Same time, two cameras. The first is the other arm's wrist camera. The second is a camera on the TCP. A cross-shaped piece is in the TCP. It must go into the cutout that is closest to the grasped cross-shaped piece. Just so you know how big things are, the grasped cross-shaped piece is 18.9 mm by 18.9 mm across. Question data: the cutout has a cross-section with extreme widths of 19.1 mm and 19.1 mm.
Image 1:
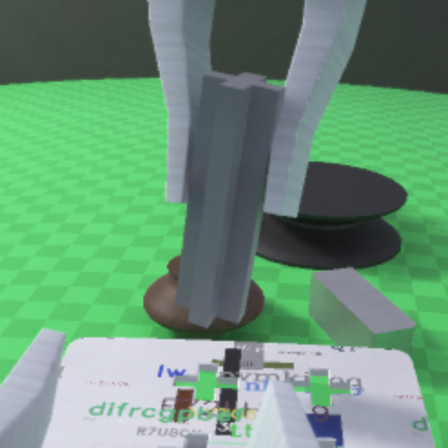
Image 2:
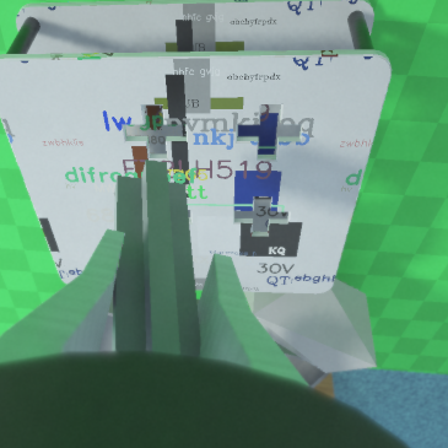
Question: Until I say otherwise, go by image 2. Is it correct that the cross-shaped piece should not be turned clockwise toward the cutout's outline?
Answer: Yes

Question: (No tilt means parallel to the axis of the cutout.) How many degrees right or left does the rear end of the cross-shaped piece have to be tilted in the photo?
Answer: 9° left.

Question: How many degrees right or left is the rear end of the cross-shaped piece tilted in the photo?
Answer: 9° right.

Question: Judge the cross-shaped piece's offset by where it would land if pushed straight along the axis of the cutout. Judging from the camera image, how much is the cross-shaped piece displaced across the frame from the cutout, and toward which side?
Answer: 1.3 mm toward the right

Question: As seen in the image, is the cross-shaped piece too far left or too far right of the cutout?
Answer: Too far right
